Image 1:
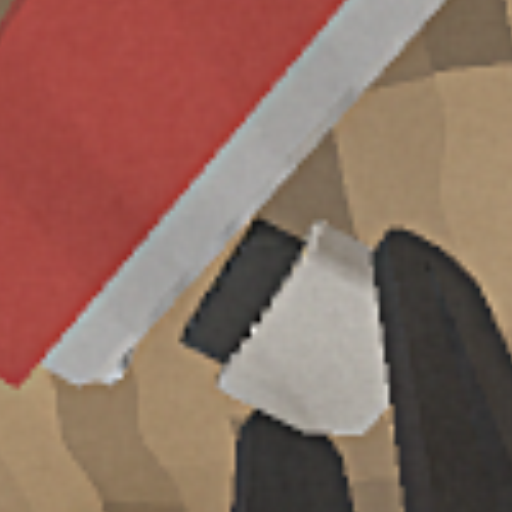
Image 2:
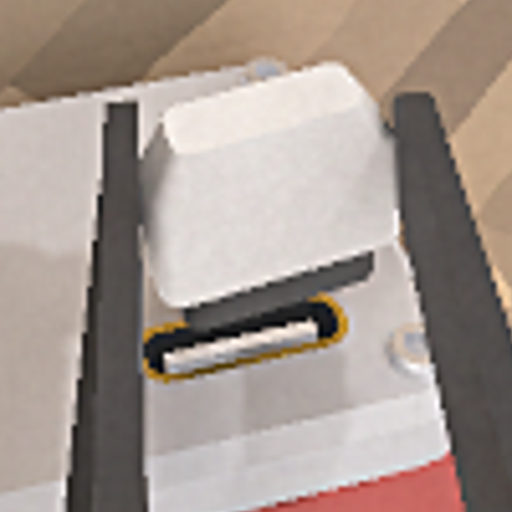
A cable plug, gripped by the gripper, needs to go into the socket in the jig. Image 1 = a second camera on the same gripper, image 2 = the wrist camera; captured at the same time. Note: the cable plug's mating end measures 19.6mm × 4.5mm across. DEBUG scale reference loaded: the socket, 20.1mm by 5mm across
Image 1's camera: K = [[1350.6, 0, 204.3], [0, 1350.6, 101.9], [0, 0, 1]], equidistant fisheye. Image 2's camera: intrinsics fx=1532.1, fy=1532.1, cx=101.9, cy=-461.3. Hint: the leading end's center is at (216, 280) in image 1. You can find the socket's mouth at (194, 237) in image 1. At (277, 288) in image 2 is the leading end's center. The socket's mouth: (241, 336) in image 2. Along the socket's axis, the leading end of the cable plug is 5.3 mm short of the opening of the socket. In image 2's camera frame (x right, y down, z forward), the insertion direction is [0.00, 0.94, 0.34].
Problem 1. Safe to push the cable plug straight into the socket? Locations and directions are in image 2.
Not yet. Swing the cable plug's back end 6° right and 7° farther from the camera, pivoting on its leading end. Shift the cable plug 3.3 mm left and 1.3 mm closer to the camera. Then guide it straight in.
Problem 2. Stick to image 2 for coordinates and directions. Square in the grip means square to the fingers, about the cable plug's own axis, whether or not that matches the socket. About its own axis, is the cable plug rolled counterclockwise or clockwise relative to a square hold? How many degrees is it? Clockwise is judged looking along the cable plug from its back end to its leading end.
counterclockwise, 14°
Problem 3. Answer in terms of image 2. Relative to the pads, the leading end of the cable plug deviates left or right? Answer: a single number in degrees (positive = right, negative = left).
4
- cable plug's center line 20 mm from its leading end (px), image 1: (370, 360)
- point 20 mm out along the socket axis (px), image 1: (340, 327)
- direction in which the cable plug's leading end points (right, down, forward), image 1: [-0.88, -0.47, -0.04]
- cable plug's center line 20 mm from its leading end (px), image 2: (263, 140)
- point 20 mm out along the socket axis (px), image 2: (248, 174)
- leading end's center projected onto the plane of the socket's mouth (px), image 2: (275, 329)
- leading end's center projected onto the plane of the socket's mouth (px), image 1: (177, 256)
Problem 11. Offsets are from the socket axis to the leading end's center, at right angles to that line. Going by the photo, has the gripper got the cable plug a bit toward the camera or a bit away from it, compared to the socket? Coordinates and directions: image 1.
A bit away from the camera, 2.1 mm.
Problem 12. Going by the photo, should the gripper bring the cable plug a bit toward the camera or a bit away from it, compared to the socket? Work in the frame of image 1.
A bit toward the camera, 2.1 mm.
